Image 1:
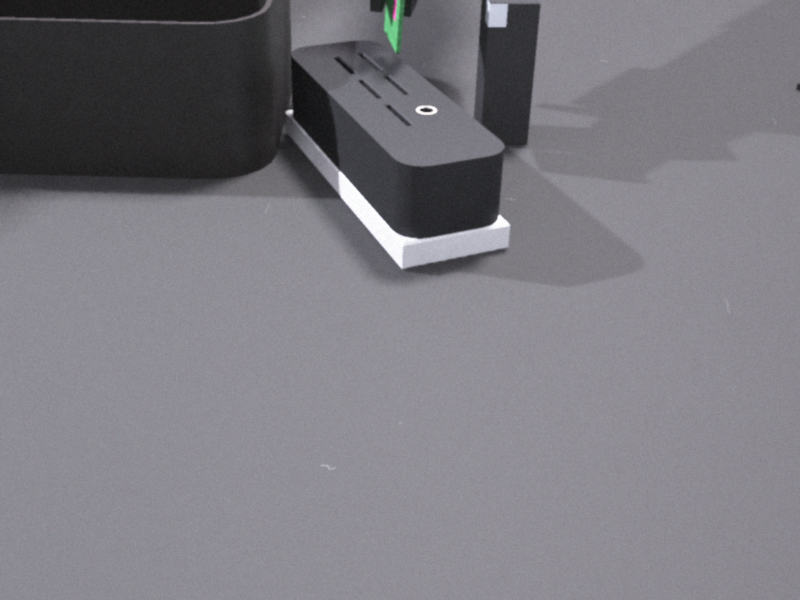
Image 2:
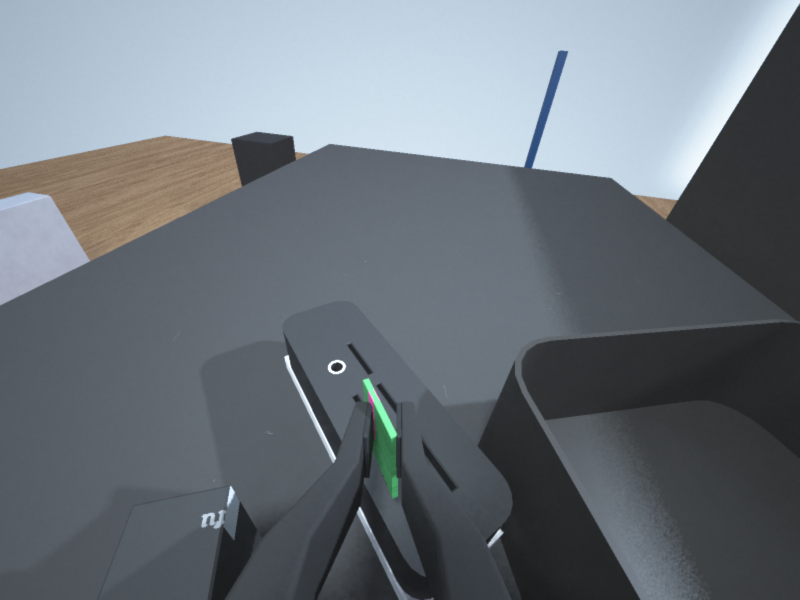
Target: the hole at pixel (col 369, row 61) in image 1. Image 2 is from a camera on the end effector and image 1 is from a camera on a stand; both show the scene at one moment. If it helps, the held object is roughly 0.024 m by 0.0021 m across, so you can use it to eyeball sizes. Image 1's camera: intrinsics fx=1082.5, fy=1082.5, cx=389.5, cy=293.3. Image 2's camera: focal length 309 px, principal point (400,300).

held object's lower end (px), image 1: (392,41)
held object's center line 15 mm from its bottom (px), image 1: (394,11)
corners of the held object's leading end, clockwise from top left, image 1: (384,30), (388,30), (400,53), (395,53)
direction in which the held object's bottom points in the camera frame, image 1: [-0.07, 0.78, 0.63]
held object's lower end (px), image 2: (381,465)
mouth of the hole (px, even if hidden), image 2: (408,478)
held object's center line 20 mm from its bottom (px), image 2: (379,430)
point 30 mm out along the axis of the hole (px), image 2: (416,437)
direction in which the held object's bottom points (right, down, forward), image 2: [0.00, 0.86, 0.51]
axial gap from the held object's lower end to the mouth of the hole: 10.3 mm
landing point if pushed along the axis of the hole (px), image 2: (380,478)
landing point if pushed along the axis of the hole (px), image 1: (391,63)
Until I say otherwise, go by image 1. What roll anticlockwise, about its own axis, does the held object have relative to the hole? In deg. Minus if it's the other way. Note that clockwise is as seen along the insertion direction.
-10
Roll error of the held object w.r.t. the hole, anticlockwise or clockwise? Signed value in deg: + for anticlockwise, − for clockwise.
-10
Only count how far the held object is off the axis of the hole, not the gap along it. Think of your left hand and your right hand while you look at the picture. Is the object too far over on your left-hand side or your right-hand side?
It's too far over on the right-hand side.
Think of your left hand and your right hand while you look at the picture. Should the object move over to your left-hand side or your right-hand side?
It should move over to the left-hand side.
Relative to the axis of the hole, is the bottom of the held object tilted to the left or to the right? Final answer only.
left
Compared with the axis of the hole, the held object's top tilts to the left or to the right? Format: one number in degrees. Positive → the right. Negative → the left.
3
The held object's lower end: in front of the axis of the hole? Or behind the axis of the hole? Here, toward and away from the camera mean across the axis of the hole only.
in front
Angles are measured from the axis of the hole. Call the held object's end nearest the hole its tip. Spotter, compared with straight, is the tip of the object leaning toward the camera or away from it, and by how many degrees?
Away from the camera, 7°
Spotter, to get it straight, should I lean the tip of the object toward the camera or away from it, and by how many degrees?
Toward the camera, 7°
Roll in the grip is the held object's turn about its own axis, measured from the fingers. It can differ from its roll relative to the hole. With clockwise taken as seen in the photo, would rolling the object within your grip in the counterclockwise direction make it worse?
Yes
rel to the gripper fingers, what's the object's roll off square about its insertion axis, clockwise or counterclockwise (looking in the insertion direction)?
counterclockwise
